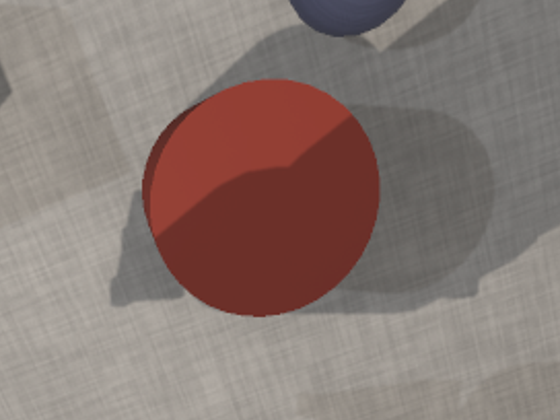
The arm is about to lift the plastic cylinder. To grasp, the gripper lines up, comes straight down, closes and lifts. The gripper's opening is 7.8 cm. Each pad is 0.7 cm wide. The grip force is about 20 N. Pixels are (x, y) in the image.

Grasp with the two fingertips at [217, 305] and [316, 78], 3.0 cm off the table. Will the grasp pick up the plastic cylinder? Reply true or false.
true
